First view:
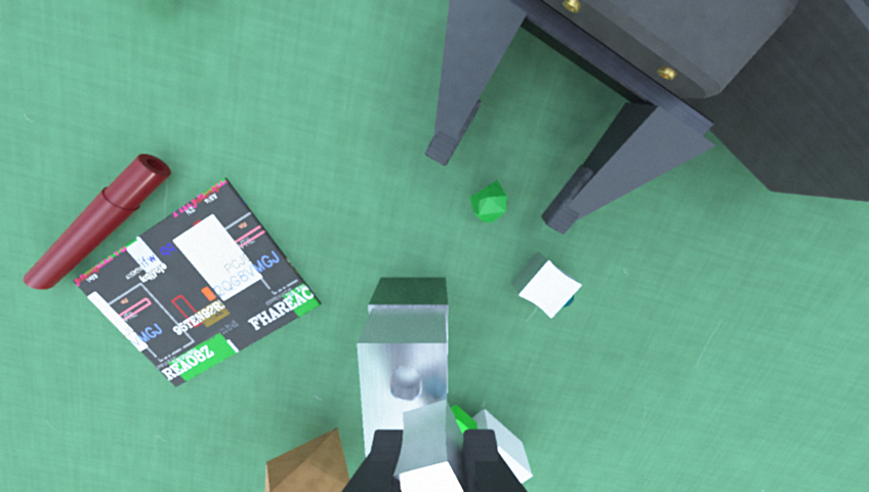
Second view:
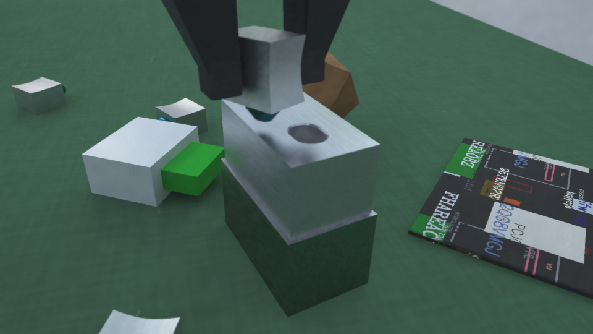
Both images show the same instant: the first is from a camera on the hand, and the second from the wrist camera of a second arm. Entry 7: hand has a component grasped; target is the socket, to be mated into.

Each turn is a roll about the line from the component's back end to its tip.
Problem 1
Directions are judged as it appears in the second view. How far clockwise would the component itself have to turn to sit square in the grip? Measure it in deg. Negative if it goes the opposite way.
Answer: 22
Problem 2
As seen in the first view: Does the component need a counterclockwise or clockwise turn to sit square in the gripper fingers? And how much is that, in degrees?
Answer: 22° clockwise
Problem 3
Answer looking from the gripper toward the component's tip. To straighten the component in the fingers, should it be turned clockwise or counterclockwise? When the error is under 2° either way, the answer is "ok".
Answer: Clockwise
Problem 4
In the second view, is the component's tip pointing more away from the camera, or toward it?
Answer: Away
